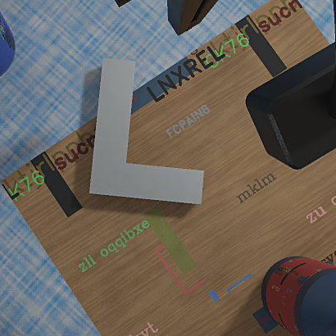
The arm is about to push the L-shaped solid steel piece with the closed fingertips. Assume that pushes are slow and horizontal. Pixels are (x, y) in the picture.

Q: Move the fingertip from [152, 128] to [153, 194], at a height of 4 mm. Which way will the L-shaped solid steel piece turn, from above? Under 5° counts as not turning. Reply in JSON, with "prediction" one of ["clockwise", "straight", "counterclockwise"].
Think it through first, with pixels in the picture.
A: In the picture, it goes mostly down.
The center of mass is at [130, 148].
The push's line passes right of the center of mass.
Pushing down, right of the center of mass, turns it clockwise.
Answer: {"prediction": "clockwise"}
